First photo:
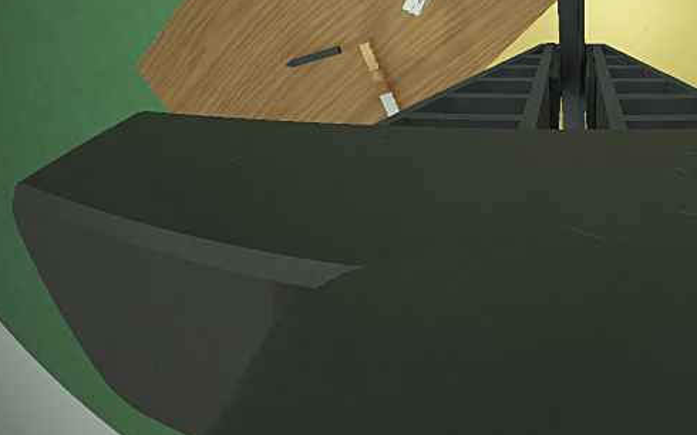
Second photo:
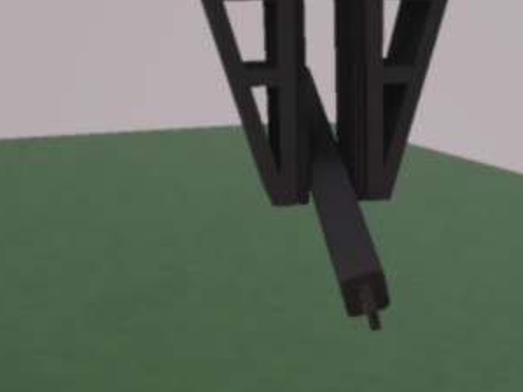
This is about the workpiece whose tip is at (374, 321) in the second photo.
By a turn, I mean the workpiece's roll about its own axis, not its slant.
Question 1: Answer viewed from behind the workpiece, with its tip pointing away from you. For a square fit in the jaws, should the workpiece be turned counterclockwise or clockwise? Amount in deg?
Counterclockwise, 12.7°

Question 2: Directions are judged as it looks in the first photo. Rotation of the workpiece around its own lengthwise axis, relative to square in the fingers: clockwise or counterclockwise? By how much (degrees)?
Clockwise, 12.7°

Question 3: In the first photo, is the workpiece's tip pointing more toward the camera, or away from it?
Away
